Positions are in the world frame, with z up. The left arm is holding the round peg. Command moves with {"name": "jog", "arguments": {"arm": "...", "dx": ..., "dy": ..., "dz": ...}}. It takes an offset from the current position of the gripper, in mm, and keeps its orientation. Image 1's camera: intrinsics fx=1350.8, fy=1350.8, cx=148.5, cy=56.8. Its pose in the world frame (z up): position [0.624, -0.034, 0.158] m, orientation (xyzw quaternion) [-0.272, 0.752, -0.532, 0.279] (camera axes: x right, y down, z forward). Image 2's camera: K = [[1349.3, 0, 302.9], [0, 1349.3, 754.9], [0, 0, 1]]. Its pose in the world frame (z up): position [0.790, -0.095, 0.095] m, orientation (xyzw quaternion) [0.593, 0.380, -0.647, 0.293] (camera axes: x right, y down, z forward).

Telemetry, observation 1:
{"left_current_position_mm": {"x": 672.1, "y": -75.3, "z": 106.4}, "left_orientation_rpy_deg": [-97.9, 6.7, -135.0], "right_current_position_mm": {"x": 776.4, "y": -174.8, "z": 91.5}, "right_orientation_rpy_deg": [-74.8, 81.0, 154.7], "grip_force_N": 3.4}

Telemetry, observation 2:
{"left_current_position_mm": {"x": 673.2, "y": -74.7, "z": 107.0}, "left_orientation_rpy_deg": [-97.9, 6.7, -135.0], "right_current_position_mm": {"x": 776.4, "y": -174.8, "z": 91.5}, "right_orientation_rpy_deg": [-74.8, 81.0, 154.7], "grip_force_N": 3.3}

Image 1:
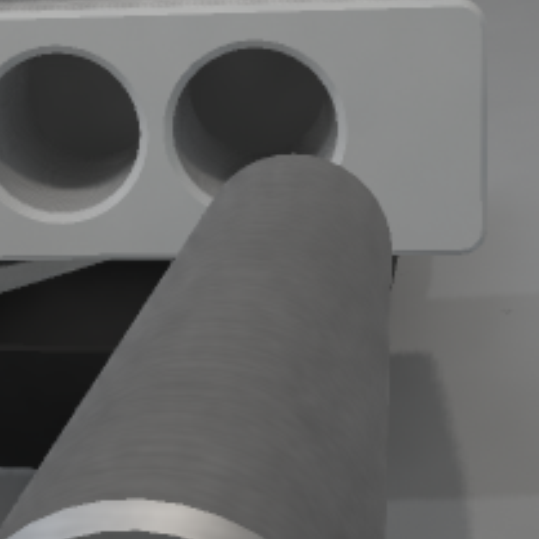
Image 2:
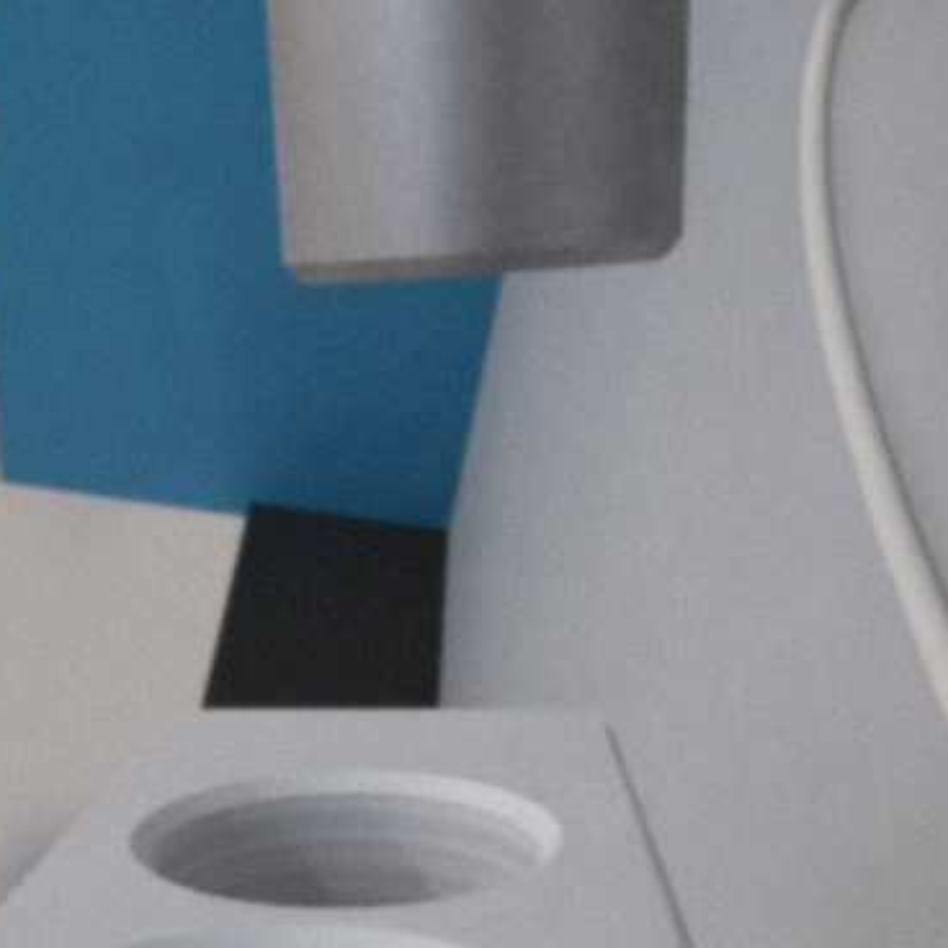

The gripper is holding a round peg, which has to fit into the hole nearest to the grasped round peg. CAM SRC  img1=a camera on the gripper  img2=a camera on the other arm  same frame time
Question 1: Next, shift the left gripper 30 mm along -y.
{"name": "jog", "arguments": {"arm": "left", "dx": 0.0, "dy": -30.0, "dz": 0.0}}
